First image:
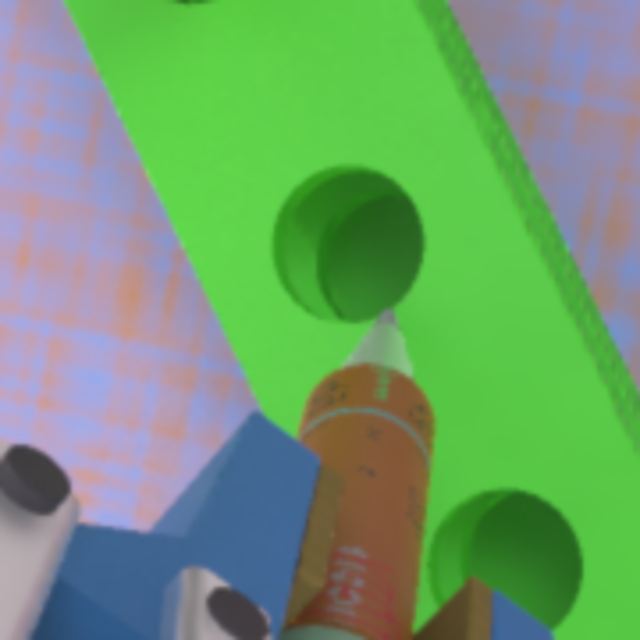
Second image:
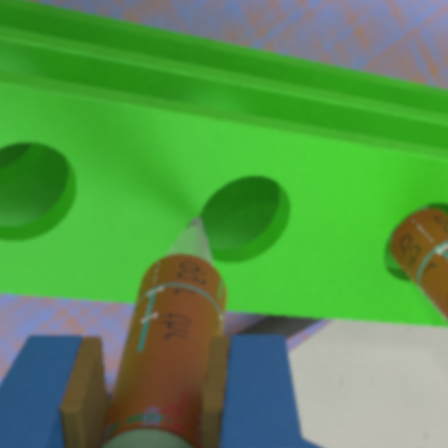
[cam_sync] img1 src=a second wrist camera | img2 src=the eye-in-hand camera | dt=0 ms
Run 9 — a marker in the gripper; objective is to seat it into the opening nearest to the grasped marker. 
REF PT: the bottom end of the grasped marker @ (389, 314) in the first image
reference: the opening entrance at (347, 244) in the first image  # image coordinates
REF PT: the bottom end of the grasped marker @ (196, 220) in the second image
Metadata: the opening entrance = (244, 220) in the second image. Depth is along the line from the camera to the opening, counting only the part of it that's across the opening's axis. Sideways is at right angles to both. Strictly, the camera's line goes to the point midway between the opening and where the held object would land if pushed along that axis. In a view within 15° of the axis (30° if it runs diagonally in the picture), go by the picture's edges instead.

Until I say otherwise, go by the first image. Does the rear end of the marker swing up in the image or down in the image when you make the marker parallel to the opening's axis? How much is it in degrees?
Up, 20 degrees

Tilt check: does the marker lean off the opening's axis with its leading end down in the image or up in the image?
Up

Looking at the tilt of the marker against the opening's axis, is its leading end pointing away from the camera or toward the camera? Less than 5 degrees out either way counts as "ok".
Away

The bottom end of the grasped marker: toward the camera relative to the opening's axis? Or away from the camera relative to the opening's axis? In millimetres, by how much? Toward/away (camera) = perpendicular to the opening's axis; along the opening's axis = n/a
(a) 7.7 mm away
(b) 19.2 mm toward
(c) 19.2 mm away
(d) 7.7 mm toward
d

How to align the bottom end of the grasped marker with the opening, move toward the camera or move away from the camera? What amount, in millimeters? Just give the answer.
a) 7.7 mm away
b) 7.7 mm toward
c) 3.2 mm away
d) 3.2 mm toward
a
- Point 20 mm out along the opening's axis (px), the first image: (296, 220)
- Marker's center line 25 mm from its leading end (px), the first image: (373, 403)
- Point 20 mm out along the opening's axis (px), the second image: (290, 284)
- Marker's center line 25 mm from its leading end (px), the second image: (185, 279)
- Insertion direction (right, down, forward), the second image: [-0.42, -0.63, 0.66]
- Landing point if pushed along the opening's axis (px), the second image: (195, 219)
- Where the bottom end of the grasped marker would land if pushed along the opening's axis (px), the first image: (390, 314)

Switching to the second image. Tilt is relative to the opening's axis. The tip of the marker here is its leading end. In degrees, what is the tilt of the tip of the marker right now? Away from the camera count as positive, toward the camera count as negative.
+24°
